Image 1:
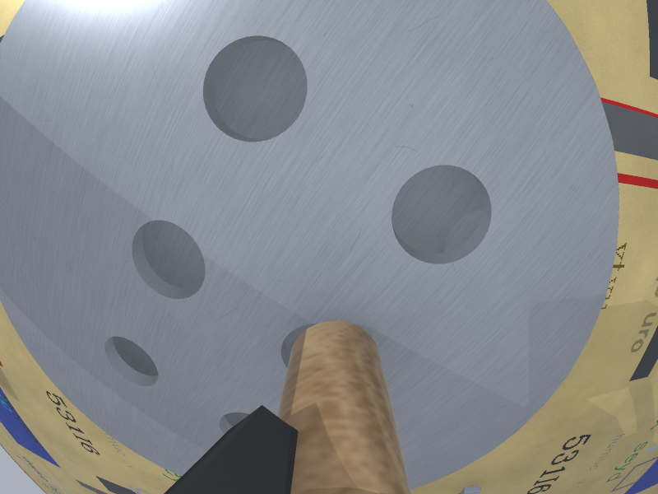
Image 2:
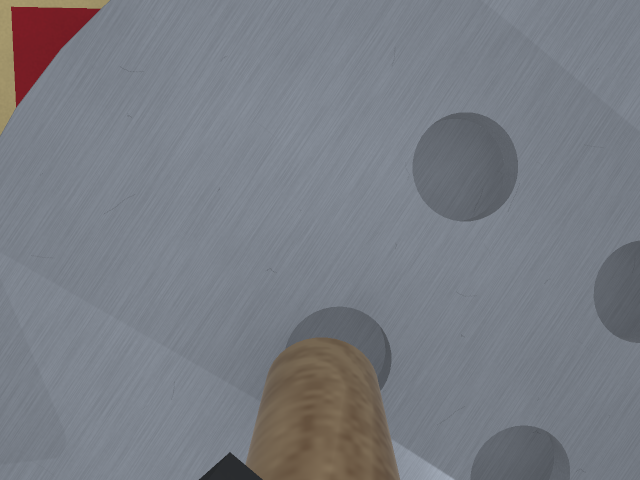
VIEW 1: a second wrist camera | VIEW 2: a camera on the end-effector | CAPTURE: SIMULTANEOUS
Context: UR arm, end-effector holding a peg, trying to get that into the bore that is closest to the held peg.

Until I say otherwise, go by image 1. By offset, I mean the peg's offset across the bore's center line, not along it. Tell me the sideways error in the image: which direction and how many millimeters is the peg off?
Right, 4.0 mm

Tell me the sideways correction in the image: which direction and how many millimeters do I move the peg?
Left, 4.0 mm

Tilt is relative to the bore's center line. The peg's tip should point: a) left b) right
b

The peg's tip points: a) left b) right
a

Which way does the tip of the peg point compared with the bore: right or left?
Left

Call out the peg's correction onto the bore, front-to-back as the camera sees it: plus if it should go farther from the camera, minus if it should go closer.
+5.0 mm

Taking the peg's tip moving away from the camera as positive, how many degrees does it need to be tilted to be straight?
-11°

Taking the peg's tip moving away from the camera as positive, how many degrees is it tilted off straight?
11°

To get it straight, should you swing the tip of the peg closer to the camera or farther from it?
closer
